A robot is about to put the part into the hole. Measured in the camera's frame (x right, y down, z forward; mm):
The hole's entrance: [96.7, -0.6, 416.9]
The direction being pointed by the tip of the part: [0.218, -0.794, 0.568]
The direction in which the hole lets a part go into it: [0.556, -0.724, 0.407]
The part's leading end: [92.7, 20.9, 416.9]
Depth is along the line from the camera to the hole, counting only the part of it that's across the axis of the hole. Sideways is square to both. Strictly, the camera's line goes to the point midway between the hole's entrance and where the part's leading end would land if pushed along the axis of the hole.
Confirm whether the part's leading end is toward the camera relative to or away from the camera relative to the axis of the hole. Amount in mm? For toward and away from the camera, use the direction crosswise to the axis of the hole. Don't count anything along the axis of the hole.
away, 9.9 mm
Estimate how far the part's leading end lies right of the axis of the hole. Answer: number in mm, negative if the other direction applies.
+7.9
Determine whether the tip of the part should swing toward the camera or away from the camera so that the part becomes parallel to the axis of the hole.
toward
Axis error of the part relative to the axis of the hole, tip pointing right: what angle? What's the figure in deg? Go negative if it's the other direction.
-20
